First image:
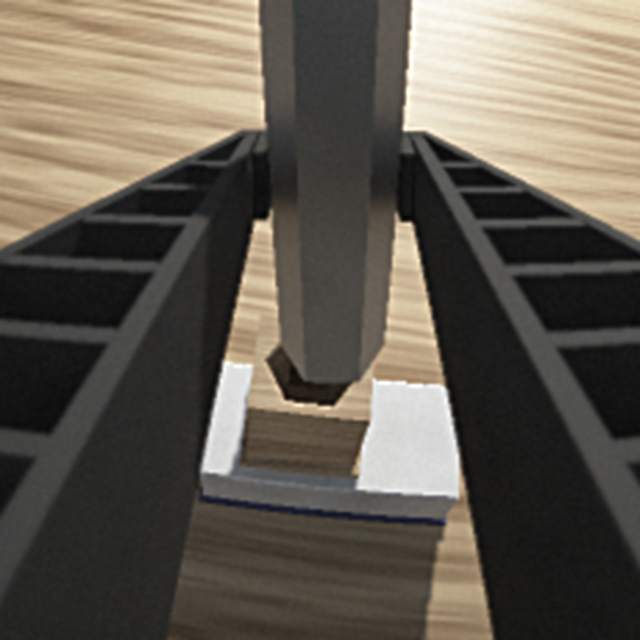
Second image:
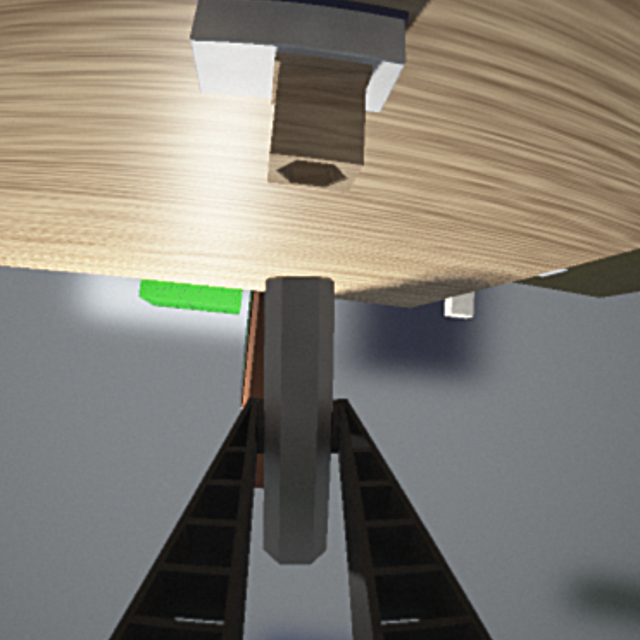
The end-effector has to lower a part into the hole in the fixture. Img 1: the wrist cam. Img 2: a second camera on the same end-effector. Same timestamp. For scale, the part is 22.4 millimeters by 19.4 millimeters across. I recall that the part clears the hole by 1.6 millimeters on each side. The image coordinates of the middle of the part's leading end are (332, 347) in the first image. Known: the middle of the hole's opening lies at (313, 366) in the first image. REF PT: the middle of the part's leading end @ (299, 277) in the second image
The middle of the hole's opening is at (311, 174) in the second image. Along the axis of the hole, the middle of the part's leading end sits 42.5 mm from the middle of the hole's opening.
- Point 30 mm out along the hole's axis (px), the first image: (322, 311)
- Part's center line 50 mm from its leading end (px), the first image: (334, 177)
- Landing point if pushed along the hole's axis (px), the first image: (317, 423)
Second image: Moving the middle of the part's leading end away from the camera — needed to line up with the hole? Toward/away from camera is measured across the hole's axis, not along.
Yes
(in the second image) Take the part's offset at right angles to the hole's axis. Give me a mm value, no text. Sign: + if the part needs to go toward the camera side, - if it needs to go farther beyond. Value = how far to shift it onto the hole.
-16.9
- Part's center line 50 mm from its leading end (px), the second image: (297, 430)
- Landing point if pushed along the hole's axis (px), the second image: (310, 155)
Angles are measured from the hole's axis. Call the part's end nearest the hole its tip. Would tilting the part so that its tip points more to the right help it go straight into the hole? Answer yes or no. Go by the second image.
yes
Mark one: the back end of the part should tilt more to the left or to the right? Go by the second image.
left
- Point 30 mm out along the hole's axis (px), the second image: (305, 251)
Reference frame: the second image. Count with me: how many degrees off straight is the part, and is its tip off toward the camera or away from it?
6.7 degrees, toward the camera.
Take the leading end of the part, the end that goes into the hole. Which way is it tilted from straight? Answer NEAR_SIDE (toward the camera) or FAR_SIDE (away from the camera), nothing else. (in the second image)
NEAR_SIDE
